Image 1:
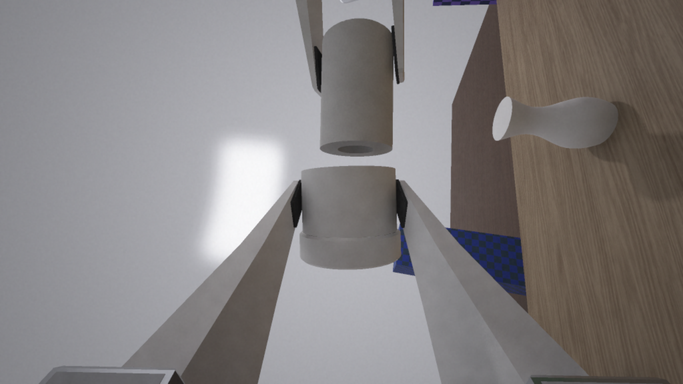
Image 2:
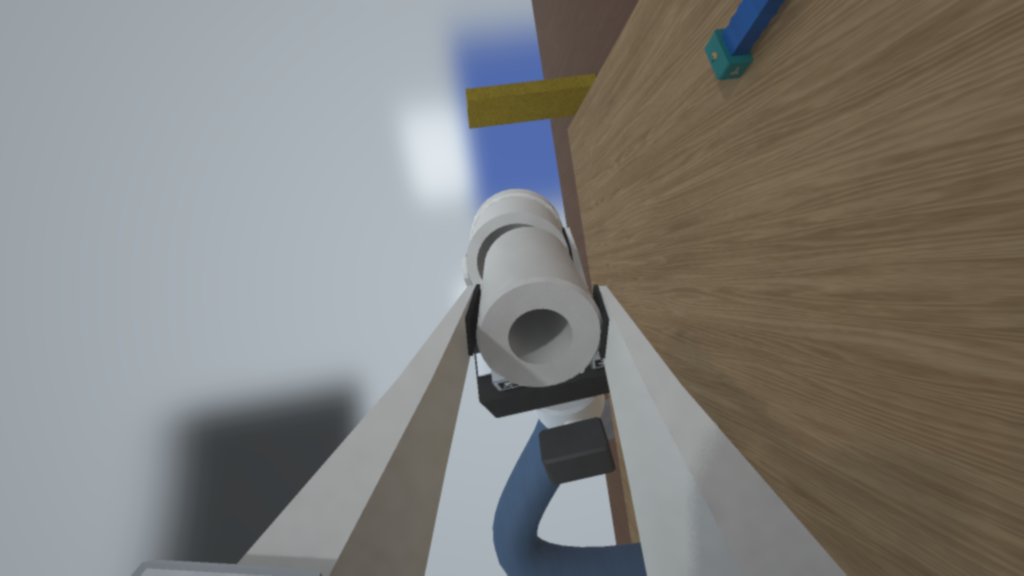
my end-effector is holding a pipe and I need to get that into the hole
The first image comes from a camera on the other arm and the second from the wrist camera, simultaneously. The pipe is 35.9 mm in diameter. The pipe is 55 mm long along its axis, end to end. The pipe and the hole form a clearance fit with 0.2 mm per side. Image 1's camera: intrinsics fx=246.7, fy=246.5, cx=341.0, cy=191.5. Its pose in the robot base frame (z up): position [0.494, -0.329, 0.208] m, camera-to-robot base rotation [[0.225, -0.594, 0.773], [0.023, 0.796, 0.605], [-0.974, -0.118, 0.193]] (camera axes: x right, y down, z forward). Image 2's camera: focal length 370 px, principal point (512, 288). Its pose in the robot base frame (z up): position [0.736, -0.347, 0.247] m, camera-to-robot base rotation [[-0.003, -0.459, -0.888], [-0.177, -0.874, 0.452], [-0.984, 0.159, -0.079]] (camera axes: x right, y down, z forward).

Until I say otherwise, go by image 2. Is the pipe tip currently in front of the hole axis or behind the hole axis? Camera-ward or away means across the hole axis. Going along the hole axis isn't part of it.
in front
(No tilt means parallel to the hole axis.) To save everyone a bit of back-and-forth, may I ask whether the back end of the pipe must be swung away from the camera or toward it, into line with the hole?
Away
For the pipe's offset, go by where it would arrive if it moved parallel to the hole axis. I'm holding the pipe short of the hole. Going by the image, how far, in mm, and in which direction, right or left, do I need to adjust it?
3.9 mm, left
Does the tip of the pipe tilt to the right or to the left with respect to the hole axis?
left
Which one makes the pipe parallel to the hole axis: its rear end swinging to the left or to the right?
left
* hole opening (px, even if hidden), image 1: (348, 171)
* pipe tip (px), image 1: (355, 149)
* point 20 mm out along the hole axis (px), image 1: (347, 130)
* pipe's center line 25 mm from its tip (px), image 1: (356, 100)
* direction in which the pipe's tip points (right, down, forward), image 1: [-0.02, 1.00, -0.05]
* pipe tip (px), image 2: (527, 269)
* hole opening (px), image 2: (517, 263)
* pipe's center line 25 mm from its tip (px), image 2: (532, 293)
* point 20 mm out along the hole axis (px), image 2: (518, 282)
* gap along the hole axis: 10.5 mm
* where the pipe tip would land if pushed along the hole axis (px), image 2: (526, 259)
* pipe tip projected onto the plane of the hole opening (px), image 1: (356, 170)
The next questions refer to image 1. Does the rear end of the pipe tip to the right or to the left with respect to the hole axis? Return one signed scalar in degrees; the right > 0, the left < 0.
+2.5
